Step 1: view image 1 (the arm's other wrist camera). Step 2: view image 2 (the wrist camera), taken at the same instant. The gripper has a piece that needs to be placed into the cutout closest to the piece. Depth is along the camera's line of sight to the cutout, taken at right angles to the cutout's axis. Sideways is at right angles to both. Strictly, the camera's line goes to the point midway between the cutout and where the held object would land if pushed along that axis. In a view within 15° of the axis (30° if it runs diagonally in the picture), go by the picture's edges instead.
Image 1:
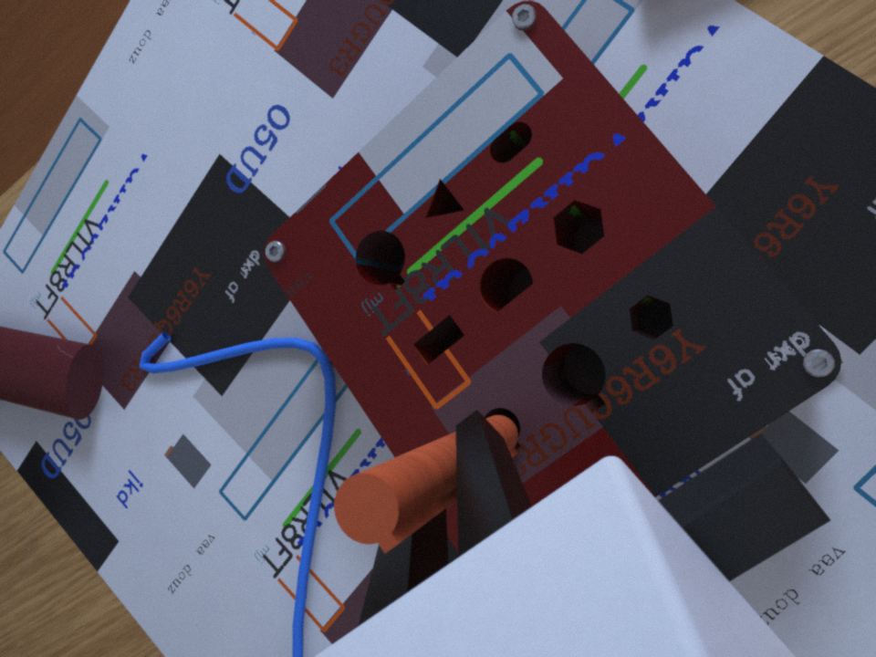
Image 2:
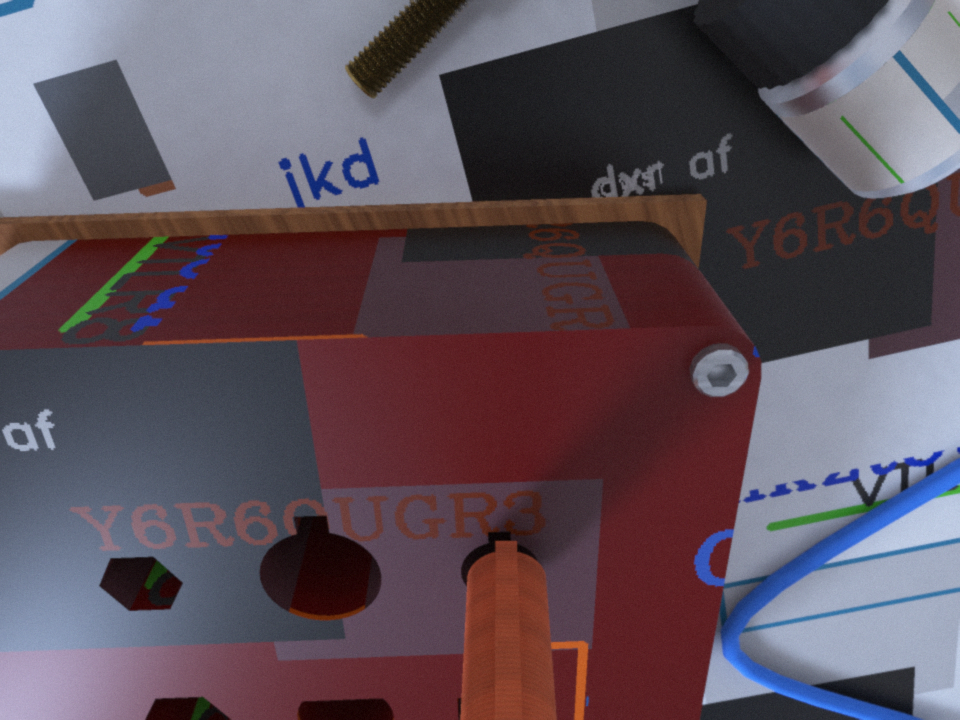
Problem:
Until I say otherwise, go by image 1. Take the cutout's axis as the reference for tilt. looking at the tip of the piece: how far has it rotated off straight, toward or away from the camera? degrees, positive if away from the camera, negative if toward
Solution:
+2.6°

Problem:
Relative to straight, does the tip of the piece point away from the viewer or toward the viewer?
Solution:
away

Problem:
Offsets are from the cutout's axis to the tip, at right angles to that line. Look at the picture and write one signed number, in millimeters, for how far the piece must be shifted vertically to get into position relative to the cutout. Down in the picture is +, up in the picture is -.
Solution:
-1.3 mm

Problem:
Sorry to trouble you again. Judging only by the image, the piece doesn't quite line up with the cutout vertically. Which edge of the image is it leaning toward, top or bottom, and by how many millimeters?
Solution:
Bottom, 1.3 mm

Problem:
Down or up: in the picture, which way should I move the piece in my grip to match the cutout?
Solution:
up
